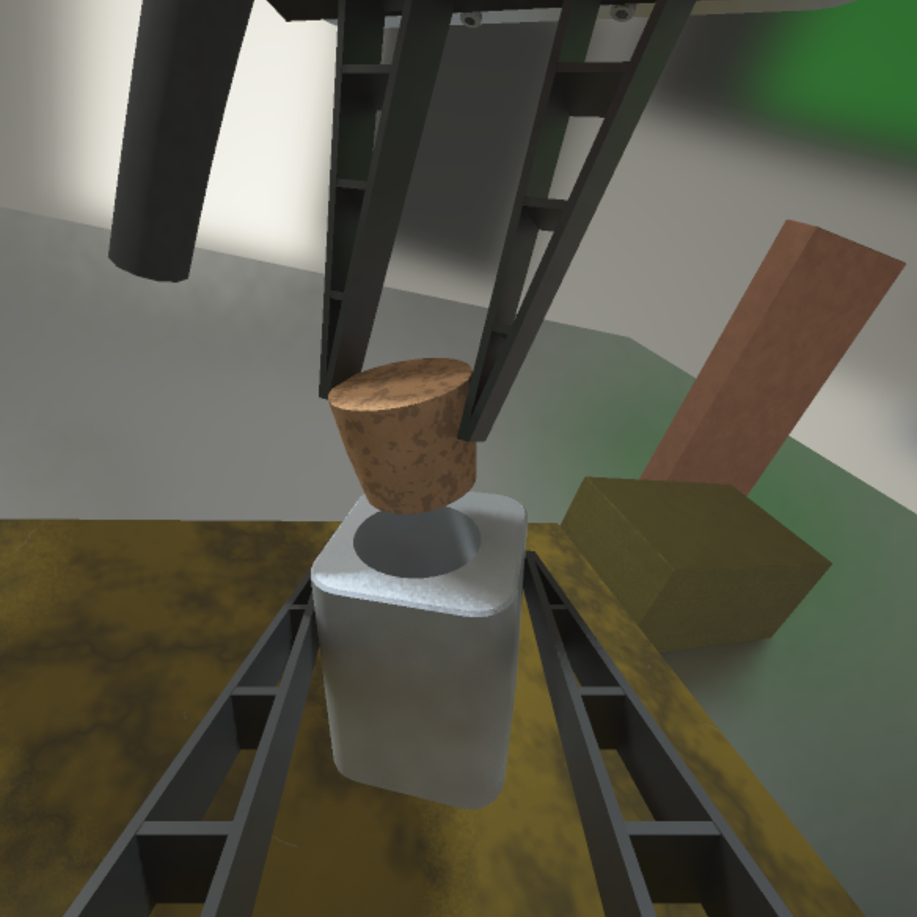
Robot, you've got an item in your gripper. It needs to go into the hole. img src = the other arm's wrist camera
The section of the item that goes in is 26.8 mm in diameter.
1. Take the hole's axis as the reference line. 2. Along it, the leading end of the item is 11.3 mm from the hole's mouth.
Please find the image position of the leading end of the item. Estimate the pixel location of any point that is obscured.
(420, 482)
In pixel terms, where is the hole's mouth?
(417, 536)
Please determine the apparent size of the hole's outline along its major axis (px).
128 px
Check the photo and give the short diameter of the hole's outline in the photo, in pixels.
75 px
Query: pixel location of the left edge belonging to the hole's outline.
(353, 538)
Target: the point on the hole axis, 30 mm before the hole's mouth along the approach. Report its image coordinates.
(413, 405)
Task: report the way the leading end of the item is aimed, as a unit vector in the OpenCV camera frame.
[0.18, 0.90, 0.39]
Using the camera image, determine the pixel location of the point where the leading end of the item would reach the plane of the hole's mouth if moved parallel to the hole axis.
(422, 527)
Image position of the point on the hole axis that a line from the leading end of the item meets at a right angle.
(416, 490)
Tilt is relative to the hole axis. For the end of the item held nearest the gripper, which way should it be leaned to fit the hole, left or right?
right
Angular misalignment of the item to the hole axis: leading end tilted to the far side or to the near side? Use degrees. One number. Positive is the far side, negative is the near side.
-0.3
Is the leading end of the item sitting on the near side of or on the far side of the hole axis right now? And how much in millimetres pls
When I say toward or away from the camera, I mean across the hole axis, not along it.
far side, 3.3 mm
